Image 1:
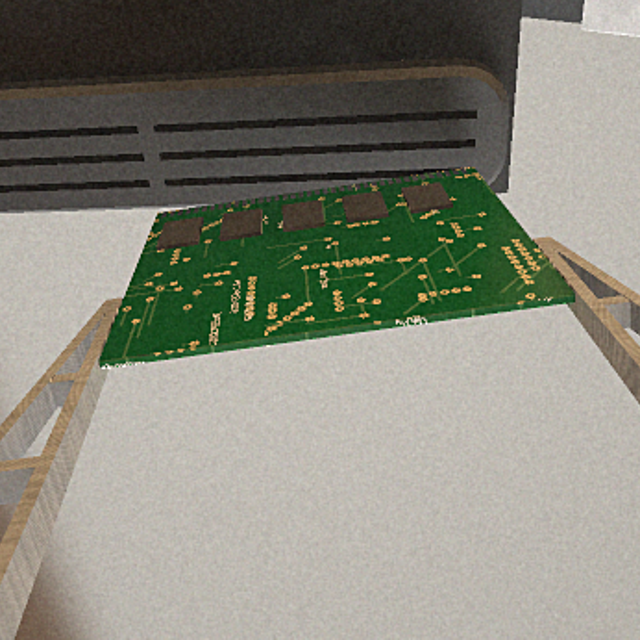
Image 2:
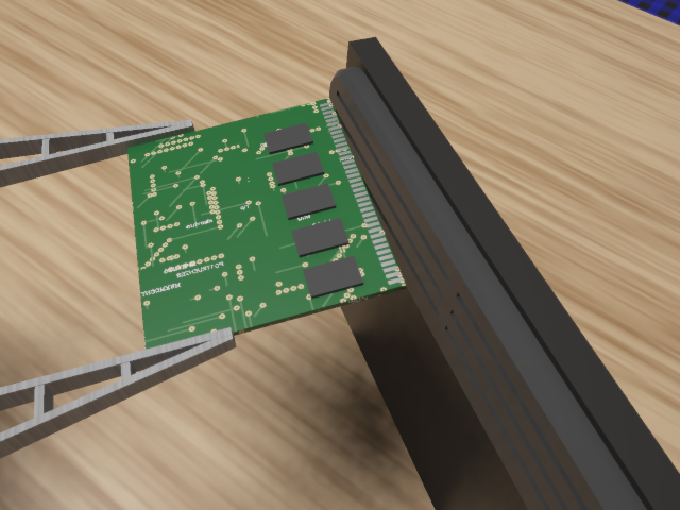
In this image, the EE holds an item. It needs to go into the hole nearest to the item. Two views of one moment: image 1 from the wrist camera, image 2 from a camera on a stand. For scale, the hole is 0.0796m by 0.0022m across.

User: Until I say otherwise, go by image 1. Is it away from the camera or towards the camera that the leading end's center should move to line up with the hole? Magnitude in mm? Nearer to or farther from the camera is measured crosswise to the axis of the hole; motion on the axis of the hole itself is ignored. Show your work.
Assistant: Image 1: leading end at (315, 192), hole at (316, 177)
Image 2: leading end at (363, 181), hole at (387, 176)
Let g be the gap along the axis, d the offset away from image 1's camera, and s the offset to the right in image 1
s ≈ 0.2 mm
In image 1 it looks 3.8 mm out along the axis: 0.49 g + 0.87 d = 3.8
In image 2 it looks 6.9 mm out along the axis: 0.93 g - 0.31 d + 0.19 s = 6.9
Solving: g = 7.4 mm, d = 0.2 mm
So: Towards, 0.2 mm

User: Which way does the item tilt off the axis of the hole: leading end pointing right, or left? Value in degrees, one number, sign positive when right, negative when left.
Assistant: -5

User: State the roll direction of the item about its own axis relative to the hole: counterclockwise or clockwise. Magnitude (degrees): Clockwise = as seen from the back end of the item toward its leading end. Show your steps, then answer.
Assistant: Across its leading end, its midline runs from (165, 214) to (466, 170)
Matched to the hole, that would run from (163, 205) to (466, 179)
So it's rolled about 4° counterclockwise
So: Counterclockwise, 4°

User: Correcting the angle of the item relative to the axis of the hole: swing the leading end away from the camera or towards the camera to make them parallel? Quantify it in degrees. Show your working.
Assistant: Leading end at (315, 192)
50 mm back along its center line: (328, 287)
If it were straight, that would be at (300, 325)
The difference has a component of 37.8 px towards the camera
At about 4.18 px/mm, that's 37.8 / 4.18 = 9.0 mm
Its back end leans asin(9.0 / 50) = 10° that way, so its leading end points away from the camera
So: Towards, 10°
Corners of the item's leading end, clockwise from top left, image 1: (164, 211), (466, 167), (466, 173), (166, 217)
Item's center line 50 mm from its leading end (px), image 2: (192, 225)
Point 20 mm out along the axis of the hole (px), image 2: (322, 192)
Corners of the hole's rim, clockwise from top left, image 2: (338, 92), (448, 275), (446, 280), (338, 97)
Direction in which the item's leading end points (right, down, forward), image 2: [0.96, -0.26, 0.08]
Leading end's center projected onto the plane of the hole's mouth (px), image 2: (386, 175)
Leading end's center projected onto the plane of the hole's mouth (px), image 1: (316, 177)

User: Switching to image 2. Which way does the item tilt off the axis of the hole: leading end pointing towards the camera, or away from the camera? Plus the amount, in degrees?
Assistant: Towards, 12°

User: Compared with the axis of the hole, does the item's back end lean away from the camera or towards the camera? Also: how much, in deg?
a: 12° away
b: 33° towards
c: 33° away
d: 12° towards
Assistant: a
